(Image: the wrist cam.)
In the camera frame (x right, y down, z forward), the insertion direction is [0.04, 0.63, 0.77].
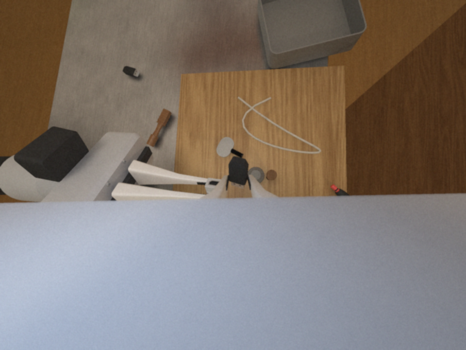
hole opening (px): (215, 183)
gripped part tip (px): (237, 185)
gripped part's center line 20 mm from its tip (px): (238, 173)
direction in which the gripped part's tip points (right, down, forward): [0.01, 0.64, 0.77]
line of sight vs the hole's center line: 37°
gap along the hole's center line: 7 mm
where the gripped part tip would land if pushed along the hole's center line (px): (238, 189)

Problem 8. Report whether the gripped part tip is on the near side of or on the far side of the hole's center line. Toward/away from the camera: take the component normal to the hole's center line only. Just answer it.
near side

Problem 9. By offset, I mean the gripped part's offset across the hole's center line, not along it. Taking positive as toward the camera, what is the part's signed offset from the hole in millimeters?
+12 mm

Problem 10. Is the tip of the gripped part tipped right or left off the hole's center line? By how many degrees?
2° left

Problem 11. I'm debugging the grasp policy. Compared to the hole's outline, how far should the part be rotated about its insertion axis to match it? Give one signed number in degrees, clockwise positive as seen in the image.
-9°

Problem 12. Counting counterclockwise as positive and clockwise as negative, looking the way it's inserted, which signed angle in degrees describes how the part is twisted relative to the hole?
-9°
